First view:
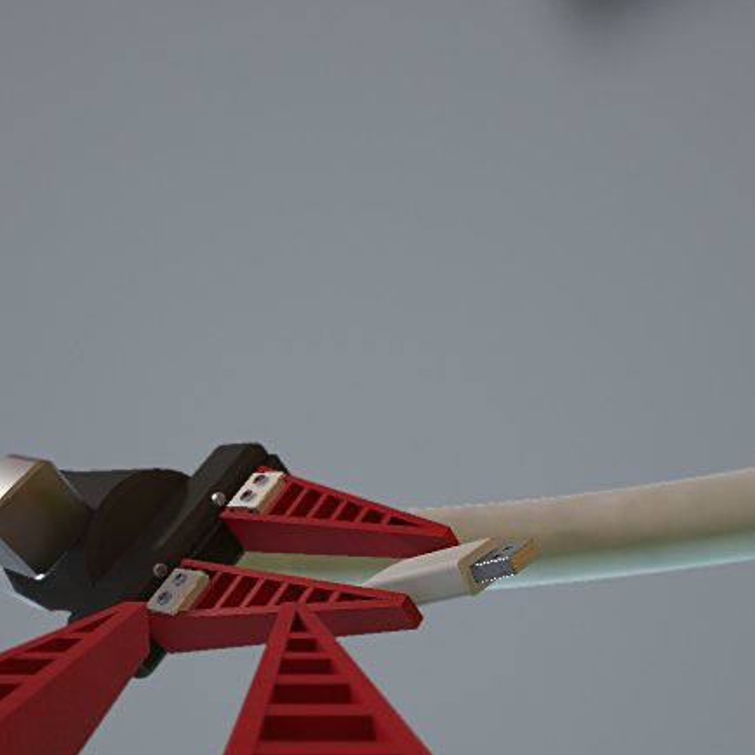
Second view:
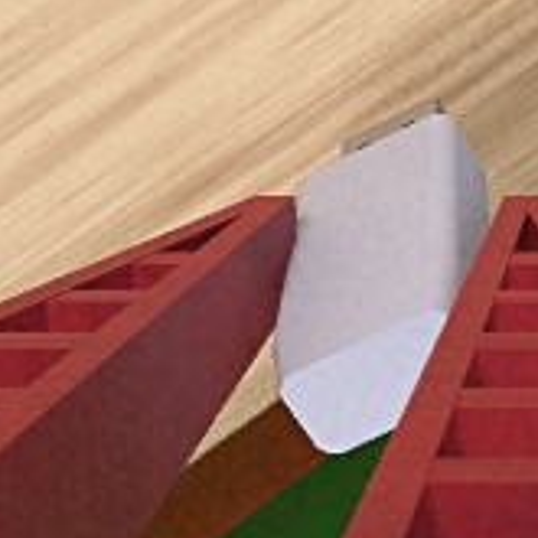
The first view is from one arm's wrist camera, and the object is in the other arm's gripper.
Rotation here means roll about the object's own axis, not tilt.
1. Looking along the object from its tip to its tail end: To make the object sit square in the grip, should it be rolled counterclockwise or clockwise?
Counterclockwise
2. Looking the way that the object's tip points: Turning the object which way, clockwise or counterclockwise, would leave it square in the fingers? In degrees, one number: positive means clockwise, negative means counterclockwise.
25
